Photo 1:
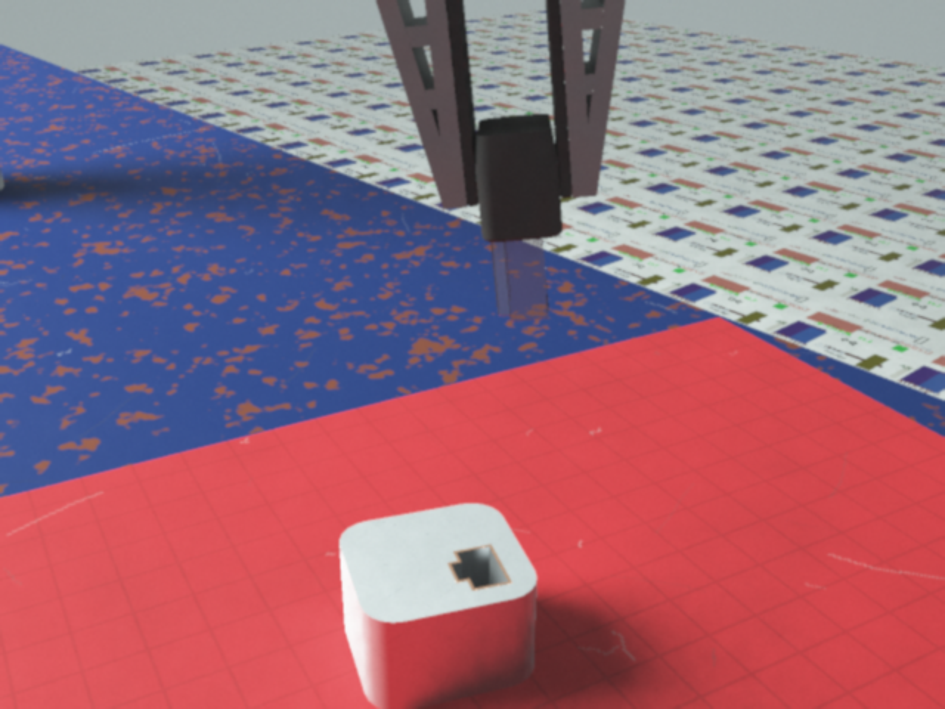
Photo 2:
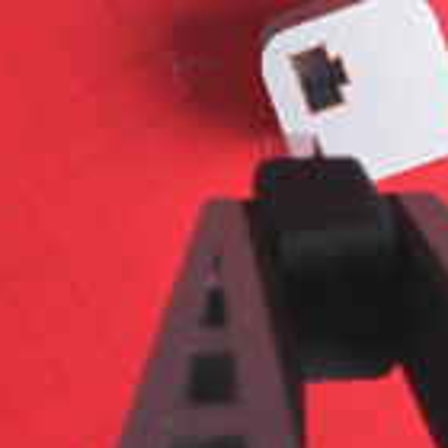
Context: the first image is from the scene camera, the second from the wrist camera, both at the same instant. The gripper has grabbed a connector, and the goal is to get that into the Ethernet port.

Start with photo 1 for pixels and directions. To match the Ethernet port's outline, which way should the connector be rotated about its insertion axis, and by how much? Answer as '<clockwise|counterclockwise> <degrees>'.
counterclockwise 19.6
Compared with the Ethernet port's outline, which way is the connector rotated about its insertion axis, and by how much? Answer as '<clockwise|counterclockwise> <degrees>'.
clockwise 19.6
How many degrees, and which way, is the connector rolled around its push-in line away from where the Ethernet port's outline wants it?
19.6° clockwise.
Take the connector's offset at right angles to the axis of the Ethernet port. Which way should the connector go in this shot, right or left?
It should go left.
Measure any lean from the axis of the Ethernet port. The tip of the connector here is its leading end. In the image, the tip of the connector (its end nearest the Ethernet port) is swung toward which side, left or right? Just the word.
right
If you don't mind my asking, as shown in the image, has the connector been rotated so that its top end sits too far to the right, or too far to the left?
Its top end sits 5.8° too far to the left.
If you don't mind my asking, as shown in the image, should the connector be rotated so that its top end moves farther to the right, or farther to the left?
Its top end should move 5.8° farther to the right.
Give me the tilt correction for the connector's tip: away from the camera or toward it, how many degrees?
Away from the camera, 2.9°
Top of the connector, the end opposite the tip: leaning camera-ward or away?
Away
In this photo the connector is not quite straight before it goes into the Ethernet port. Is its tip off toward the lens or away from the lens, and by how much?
Toward the lens, 2.9°
